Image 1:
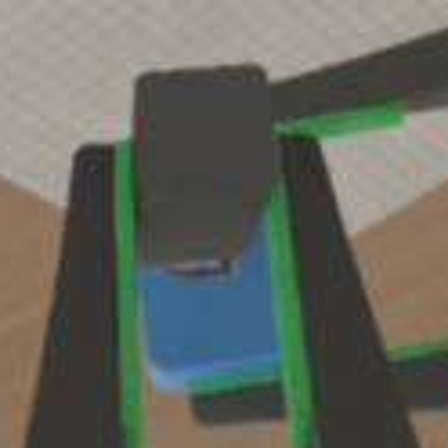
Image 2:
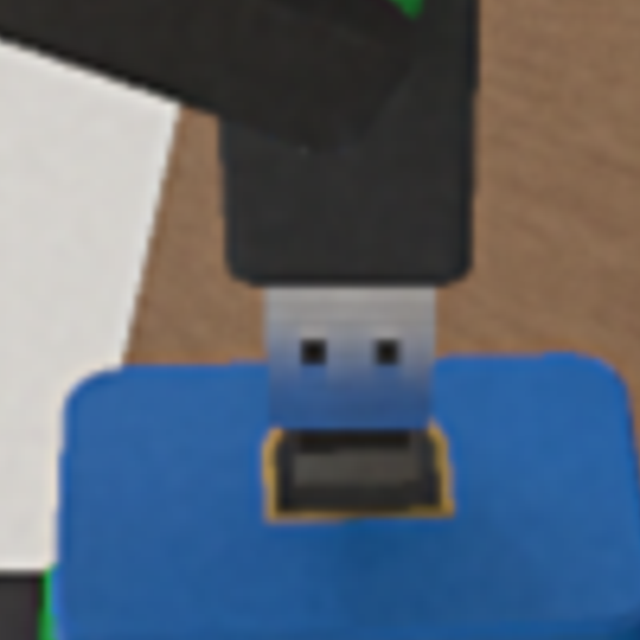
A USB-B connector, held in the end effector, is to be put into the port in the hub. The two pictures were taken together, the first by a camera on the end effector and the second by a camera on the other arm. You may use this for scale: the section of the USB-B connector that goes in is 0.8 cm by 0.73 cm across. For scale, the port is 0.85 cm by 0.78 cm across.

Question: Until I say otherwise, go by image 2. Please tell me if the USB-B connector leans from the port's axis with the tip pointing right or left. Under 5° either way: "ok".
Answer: ok

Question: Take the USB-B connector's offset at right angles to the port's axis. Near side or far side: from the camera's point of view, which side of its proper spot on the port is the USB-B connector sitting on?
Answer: Far side

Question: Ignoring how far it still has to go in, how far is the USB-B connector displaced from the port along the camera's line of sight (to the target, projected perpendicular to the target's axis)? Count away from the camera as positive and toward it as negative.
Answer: +1 mm

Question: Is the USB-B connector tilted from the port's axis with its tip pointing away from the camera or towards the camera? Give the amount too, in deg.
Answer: 2.4° away
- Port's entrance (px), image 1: x=194, y=241
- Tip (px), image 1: x=184, y=236
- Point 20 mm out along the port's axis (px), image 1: x=196, y=201
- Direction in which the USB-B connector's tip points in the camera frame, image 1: [-0.03, 0.42, 0.91]
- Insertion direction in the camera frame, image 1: [0.02, 0.42, 0.91]
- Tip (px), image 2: x=352, y=377
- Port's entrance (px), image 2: x=356, y=456
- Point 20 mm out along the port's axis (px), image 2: x=356, y=156
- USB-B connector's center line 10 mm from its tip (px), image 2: x=350, y=234
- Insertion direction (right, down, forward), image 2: [0.03, 0.76, 0.65]
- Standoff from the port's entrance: 4 mm
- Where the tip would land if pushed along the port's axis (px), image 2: x=352, y=439
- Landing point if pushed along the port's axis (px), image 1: x=184, y=244

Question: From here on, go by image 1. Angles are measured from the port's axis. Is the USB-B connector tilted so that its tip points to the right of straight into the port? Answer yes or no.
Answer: no

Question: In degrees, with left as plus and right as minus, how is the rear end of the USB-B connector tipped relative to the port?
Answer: -2.4°
